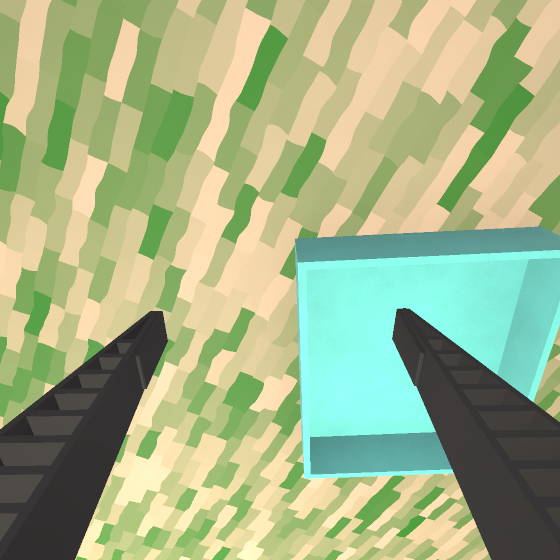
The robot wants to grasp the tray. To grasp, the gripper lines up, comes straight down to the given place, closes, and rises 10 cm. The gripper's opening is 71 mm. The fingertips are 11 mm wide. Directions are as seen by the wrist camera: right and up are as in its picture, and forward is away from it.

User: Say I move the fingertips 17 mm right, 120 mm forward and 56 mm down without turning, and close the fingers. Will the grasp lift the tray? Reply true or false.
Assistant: true
